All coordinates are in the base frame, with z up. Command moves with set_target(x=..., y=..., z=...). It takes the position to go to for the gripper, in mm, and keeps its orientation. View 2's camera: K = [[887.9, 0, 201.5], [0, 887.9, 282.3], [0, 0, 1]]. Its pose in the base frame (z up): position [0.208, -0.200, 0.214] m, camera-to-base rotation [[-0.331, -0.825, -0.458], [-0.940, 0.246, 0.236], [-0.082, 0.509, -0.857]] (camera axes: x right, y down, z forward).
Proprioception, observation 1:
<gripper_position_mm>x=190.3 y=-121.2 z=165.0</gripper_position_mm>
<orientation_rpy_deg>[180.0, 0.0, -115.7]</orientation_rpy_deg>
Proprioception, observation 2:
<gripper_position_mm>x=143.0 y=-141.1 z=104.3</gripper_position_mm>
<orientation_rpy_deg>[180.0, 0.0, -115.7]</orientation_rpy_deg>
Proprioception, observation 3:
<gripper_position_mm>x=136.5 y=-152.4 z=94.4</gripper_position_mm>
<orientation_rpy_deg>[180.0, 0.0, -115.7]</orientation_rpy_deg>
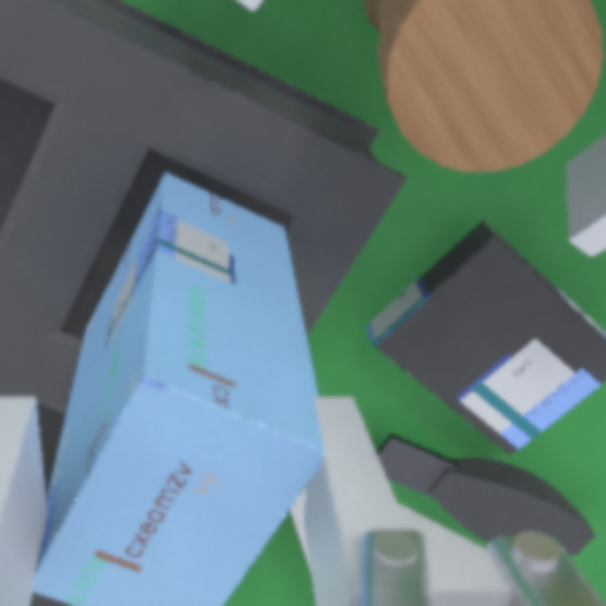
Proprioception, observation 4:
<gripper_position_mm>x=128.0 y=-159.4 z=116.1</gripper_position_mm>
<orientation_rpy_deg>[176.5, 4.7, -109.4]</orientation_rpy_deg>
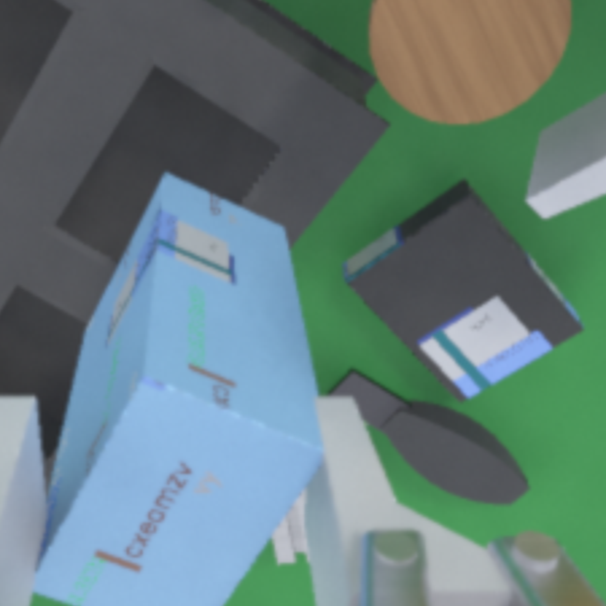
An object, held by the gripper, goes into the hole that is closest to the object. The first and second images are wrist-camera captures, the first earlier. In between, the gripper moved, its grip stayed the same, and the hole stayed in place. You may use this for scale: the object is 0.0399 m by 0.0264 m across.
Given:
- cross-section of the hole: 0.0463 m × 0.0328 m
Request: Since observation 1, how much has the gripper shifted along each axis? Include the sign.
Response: x=-62.3 y=-38.2 z=-48.9
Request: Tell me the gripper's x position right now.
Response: 128.0
